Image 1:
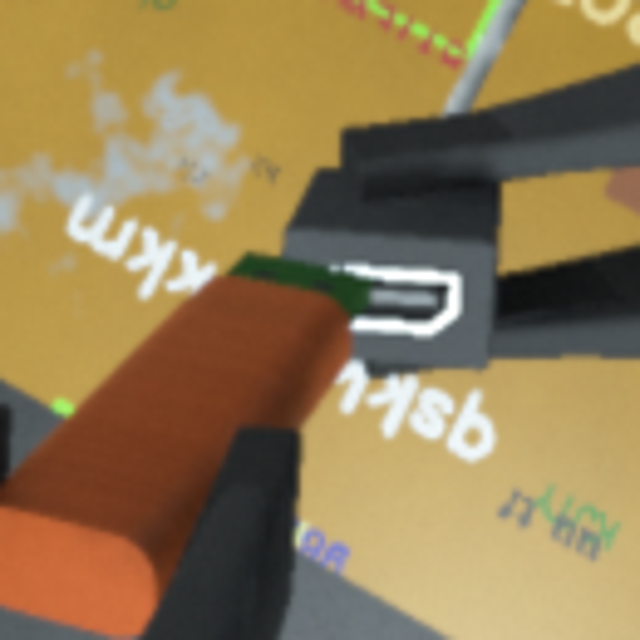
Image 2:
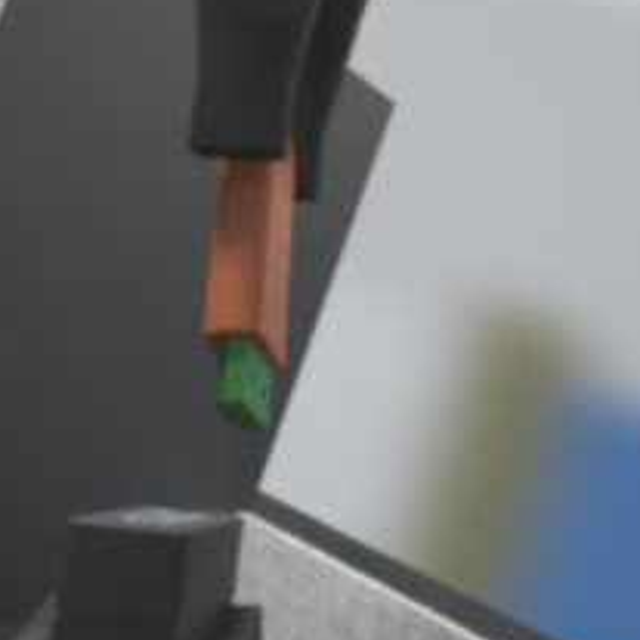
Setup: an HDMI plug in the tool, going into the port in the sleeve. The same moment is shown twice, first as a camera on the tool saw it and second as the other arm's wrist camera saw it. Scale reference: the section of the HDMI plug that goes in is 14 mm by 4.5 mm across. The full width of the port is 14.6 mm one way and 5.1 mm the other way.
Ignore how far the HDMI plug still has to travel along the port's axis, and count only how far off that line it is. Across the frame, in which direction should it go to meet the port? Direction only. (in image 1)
right
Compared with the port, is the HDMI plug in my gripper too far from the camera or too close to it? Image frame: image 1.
It's too close to the camera.
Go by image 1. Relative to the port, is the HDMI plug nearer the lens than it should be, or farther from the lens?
Nearer
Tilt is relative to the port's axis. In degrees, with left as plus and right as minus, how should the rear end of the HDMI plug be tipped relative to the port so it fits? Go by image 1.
-11.1°
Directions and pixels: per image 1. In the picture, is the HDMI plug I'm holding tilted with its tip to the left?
No
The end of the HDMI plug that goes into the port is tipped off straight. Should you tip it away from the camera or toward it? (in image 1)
away
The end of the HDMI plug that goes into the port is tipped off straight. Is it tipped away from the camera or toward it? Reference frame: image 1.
toward
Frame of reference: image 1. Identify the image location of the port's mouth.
(386, 299)
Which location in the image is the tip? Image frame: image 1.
(309, 282)
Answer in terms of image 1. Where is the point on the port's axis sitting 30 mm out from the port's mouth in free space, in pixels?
(351, 424)
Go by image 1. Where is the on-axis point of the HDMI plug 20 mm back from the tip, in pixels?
(224, 382)
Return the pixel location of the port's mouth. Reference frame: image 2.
(164, 516)
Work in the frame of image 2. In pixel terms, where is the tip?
(239, 418)
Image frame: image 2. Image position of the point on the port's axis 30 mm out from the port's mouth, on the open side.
(197, 279)
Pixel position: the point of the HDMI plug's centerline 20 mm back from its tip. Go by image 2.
(250, 281)
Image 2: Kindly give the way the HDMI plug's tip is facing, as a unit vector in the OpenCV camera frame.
[0.00, 0.87, -0.50]
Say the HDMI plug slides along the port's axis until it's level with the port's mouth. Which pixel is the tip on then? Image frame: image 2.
(227, 518)
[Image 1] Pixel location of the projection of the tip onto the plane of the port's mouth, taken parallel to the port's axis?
(327, 240)
